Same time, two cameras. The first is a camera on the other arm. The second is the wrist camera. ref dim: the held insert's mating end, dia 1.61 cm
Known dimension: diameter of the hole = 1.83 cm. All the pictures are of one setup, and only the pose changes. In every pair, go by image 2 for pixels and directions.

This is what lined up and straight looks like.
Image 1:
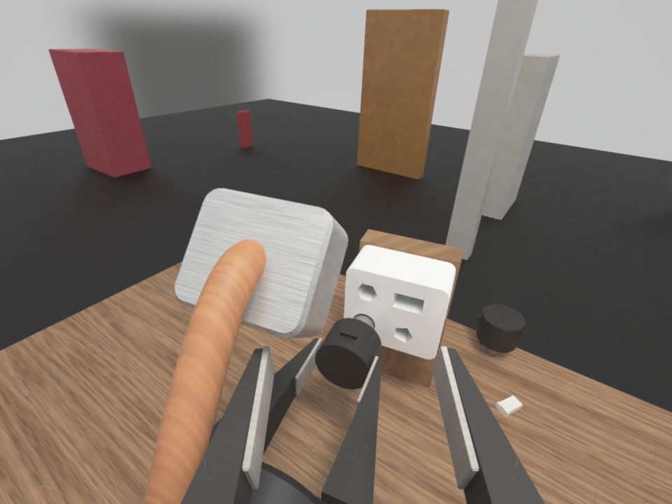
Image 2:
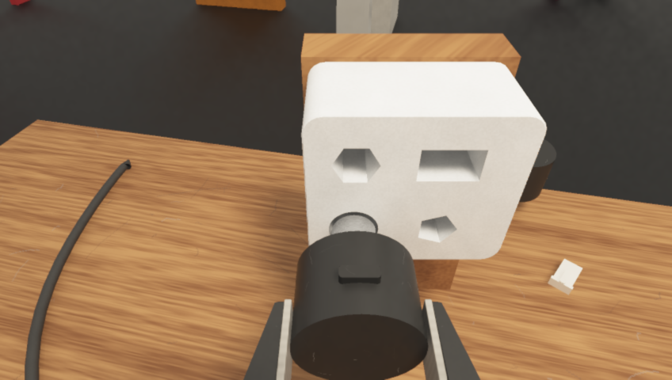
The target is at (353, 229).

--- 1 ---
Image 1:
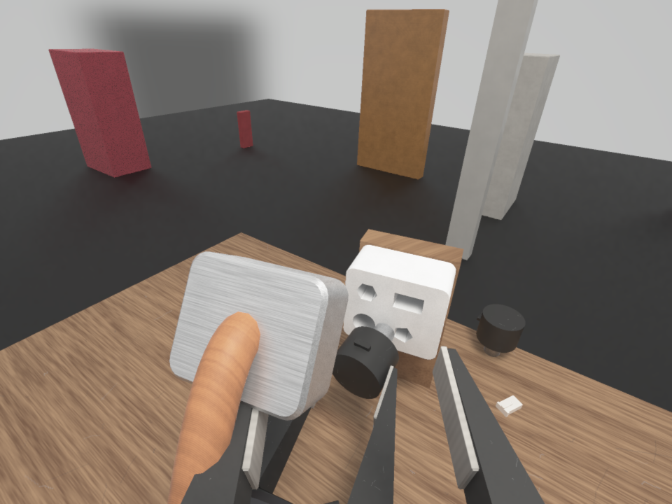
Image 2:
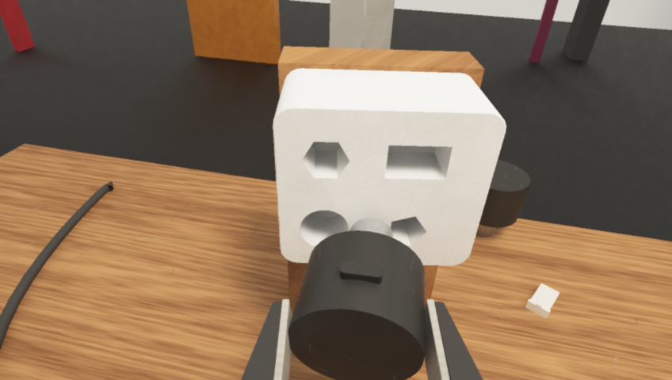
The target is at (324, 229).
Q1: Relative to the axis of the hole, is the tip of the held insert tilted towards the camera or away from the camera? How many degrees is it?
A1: towards, 5°

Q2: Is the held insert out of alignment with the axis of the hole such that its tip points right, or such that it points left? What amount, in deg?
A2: right, 10°

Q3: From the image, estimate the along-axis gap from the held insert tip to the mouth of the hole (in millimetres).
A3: 1.6 mm

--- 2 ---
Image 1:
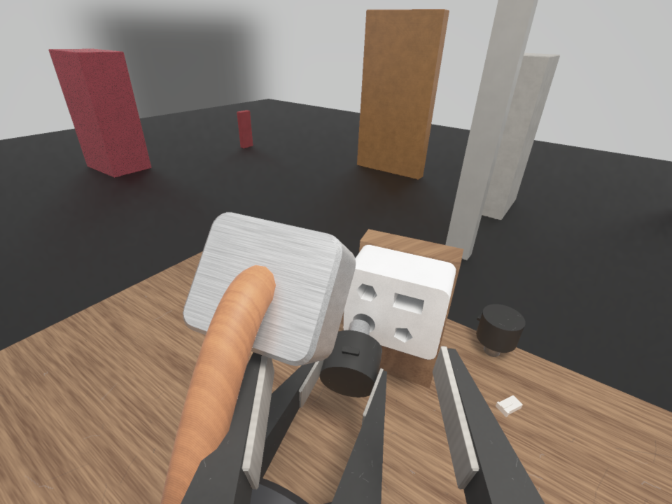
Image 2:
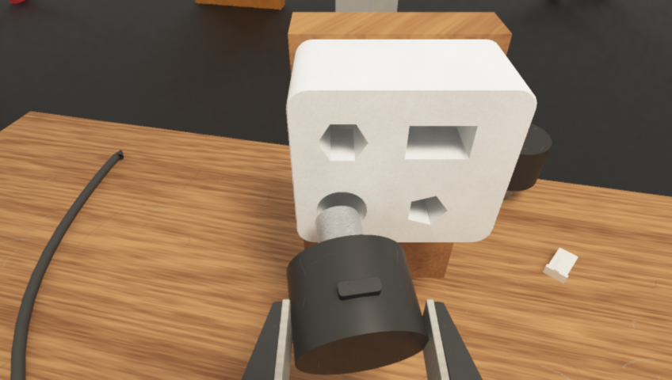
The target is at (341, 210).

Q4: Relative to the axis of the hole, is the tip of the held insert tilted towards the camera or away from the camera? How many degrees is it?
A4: towards, 12°

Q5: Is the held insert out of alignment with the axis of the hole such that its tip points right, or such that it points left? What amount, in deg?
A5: left, 9°

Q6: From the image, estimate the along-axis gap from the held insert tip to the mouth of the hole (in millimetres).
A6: 3.9 mm

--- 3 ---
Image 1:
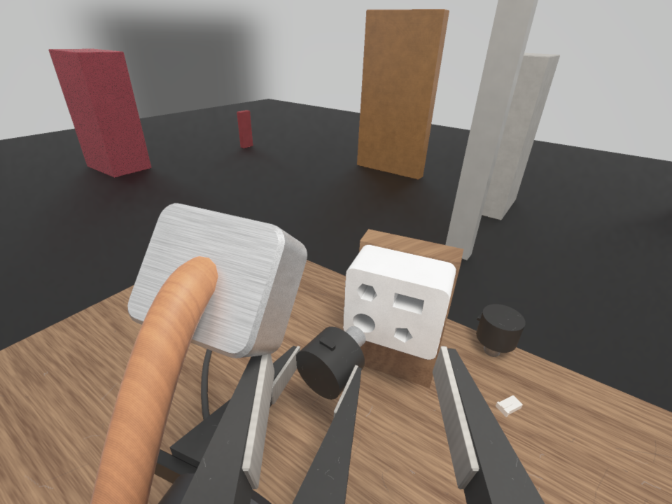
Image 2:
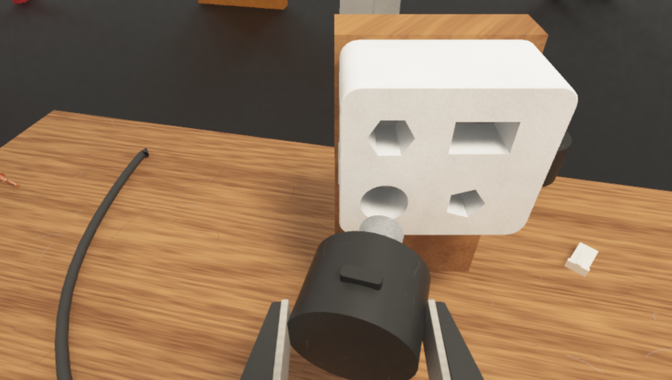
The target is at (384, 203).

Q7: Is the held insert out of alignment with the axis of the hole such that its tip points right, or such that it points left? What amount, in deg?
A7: right, 16°

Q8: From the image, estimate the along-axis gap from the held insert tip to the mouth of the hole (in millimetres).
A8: 10.8 mm

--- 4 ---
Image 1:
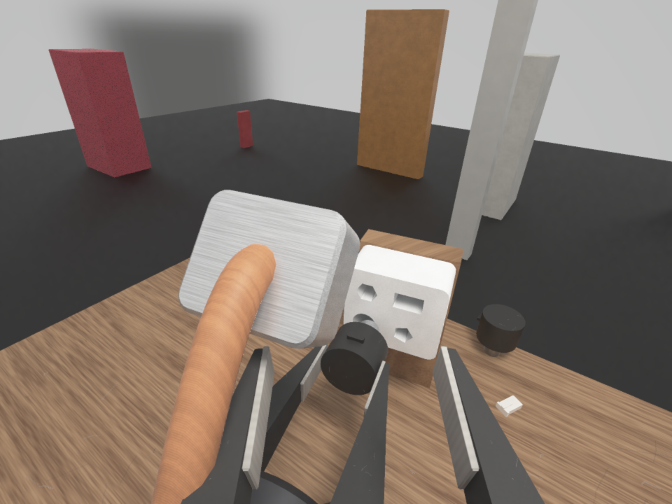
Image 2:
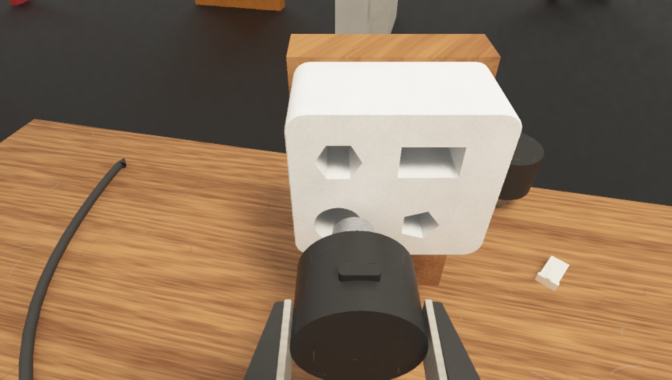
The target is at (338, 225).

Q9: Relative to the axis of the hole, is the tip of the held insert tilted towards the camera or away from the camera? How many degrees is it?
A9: away, 2°

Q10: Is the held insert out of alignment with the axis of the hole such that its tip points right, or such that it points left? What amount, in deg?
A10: 0°

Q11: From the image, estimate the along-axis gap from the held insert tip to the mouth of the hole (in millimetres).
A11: 3.9 mm
